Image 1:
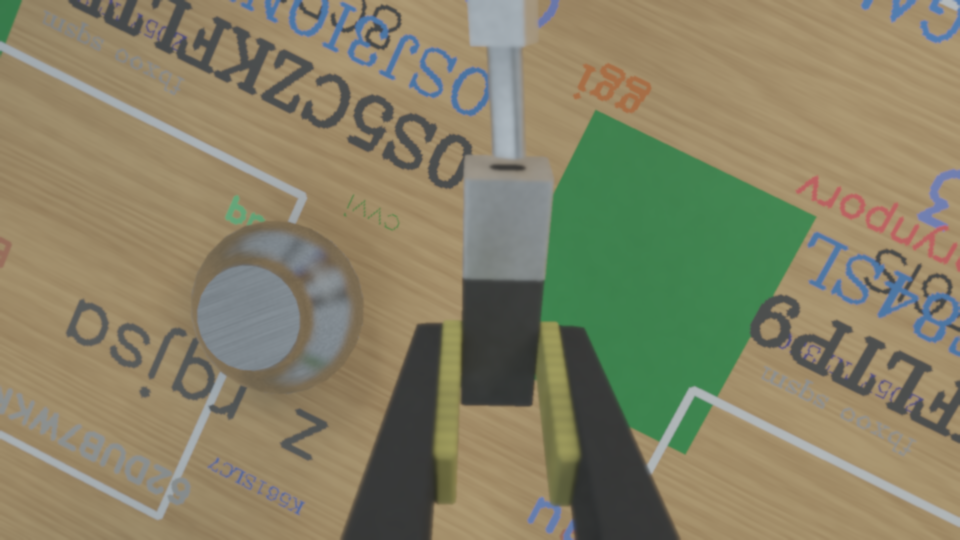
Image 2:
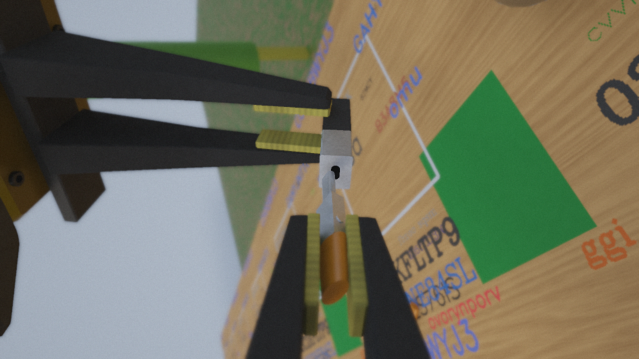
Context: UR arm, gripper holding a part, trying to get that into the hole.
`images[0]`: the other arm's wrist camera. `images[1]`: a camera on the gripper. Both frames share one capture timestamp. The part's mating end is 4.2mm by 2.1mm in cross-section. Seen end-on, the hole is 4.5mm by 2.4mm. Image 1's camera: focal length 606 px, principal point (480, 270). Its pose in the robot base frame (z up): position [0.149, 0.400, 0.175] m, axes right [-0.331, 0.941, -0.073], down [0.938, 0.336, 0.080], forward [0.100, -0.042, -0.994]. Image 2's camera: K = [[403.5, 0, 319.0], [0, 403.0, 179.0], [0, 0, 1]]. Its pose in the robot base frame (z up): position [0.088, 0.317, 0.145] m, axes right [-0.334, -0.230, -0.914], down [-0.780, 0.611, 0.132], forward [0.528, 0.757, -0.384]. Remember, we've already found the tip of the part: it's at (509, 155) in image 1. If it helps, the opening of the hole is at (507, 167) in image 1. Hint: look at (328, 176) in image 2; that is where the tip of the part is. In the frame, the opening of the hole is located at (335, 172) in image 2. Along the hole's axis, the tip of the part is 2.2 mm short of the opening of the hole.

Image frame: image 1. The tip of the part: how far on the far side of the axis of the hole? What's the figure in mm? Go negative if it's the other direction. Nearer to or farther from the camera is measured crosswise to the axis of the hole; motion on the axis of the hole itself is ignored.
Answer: -2
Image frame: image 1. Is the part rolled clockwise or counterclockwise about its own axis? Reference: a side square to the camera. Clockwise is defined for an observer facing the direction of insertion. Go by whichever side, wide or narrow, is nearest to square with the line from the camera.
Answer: clockwise
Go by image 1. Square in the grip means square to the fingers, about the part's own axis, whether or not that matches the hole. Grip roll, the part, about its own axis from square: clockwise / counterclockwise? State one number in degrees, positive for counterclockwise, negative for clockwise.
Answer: -30.4
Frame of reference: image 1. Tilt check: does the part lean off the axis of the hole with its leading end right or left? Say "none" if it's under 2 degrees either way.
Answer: right
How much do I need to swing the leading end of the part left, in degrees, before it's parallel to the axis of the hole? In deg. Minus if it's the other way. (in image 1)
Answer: 5.4
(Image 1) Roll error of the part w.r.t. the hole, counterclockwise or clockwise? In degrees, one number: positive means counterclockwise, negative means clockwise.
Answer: -30.4
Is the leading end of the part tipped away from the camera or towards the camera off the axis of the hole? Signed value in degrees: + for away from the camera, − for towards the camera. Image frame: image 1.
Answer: -2.5
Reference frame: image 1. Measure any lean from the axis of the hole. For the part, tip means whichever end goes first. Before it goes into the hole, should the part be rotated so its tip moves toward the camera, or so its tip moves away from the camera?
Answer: It should be rotated so its tip moves away from the camera.
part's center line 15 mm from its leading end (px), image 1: (503, 18)
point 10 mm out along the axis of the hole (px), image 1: (512, 83)
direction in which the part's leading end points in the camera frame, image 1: [0.06, 0.89, 0.46]
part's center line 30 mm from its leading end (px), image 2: (332, 254)
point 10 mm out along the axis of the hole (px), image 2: (334, 196)
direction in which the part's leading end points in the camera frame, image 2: [-0.01, -0.51, 0.86]
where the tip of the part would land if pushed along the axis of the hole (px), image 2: (328, 172)
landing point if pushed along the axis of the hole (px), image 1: (508, 172)
